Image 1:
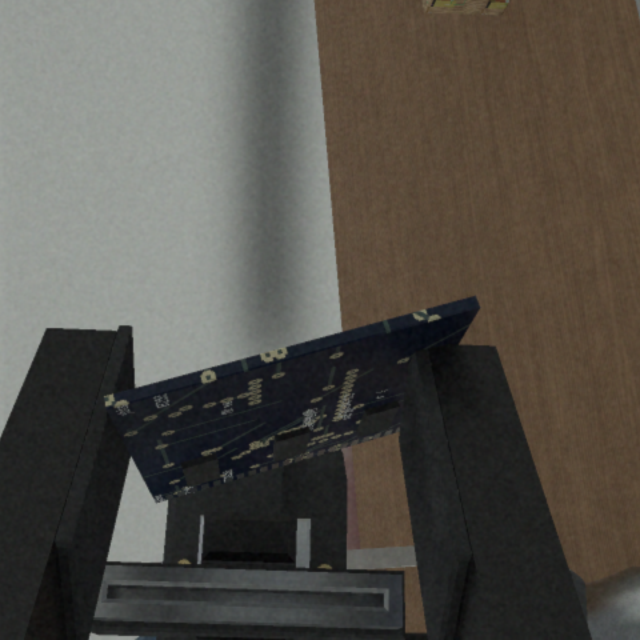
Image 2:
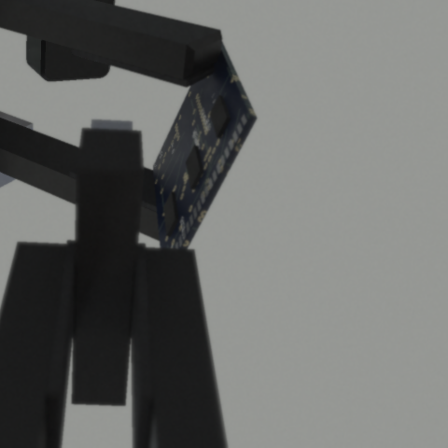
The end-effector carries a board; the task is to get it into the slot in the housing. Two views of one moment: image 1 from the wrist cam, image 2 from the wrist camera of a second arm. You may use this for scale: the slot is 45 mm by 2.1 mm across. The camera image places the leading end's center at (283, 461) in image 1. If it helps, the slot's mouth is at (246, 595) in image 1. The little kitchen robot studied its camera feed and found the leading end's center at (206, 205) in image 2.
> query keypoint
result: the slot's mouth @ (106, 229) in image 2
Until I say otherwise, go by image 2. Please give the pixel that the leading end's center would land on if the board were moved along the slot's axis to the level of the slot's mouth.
(208, 212)

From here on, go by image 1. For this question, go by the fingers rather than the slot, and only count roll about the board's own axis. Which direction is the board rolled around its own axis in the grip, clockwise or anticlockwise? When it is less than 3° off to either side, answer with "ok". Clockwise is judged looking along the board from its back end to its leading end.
Anticlockwise

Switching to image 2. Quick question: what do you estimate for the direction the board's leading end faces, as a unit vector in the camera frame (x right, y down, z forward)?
[0.01, 0.48, -0.88]

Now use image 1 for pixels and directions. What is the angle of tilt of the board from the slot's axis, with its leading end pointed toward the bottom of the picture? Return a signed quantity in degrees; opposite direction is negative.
0

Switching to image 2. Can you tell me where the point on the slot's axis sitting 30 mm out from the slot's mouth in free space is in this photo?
(109, 164)

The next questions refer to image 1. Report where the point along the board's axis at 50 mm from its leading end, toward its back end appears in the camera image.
(295, 368)

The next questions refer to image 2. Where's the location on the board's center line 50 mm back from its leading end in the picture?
(186, 113)

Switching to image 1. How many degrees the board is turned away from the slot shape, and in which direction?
18° counterclockwise

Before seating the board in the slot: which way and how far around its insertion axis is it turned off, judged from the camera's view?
counterclockwise 18°

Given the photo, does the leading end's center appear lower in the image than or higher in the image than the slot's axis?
Higher

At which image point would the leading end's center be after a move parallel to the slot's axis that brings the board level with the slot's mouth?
(283, 464)

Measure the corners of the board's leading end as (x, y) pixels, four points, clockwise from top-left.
(155, 493), (403, 421), (406, 430), (157, 503)
